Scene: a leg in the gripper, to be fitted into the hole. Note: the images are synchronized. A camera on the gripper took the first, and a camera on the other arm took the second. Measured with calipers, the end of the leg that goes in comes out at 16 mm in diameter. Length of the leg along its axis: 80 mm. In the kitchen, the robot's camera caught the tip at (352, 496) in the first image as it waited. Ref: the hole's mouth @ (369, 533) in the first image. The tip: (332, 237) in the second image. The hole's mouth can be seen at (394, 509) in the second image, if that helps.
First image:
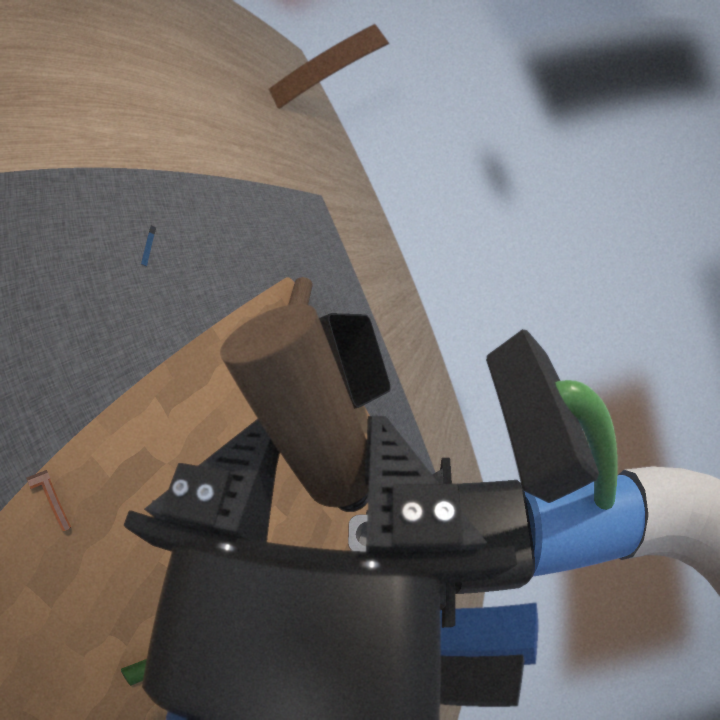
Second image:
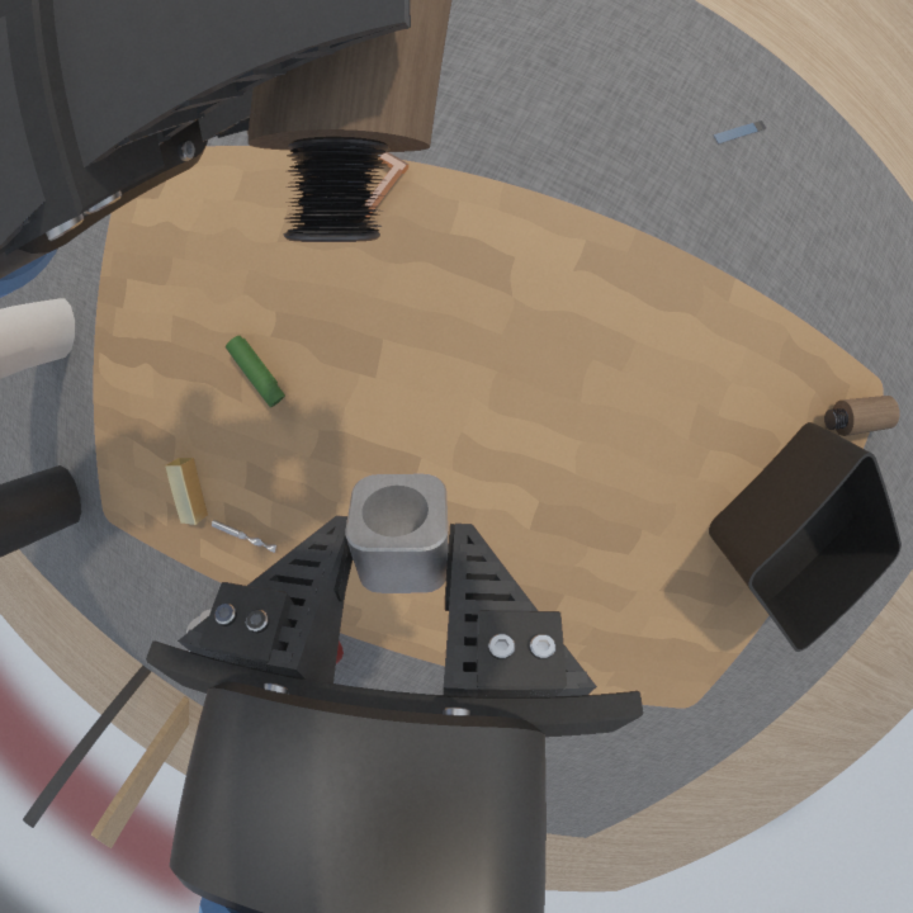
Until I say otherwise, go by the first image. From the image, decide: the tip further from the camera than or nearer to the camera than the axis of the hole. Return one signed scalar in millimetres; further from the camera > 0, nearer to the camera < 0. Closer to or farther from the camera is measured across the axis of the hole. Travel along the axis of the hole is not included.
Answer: -5.3
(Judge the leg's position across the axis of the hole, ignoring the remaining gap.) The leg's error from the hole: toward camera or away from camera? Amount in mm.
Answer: Toward camera, 5.3 mm.
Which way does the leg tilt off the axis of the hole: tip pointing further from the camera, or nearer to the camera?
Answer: nearer
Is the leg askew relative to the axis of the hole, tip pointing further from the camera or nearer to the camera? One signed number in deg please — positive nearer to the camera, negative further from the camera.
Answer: +9
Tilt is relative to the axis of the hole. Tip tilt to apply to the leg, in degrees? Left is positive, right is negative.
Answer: +6°
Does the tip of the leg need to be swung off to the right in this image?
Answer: No.
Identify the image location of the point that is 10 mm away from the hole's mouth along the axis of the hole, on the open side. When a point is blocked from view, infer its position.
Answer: (367, 528)
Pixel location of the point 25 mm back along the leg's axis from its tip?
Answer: (332, 460)
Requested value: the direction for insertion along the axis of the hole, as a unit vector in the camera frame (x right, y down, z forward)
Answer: [0.13, 0.75, 0.65]
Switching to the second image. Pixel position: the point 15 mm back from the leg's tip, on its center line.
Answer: (338, 146)
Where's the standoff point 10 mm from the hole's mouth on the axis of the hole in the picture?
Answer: (391, 481)
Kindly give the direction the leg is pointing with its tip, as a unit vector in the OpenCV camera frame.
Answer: [-0.12, 0.82, 0.56]
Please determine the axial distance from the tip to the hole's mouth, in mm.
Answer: 64.9 mm
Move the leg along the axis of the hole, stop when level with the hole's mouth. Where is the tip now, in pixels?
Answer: (372, 509)
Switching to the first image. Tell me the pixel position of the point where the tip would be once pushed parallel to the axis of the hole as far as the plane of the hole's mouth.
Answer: (369, 542)
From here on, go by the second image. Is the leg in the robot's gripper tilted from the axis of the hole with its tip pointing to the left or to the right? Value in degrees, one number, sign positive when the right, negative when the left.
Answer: -8
